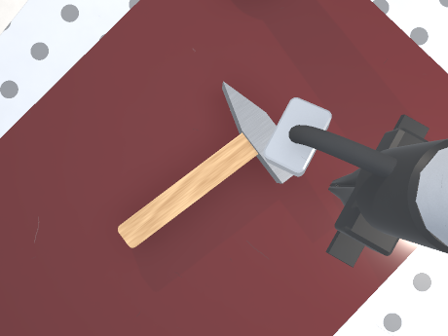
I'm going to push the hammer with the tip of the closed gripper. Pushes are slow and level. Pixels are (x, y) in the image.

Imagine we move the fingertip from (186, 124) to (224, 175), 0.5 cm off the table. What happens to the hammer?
It slides, and turns counterclockwise by about 25° (seen from above).
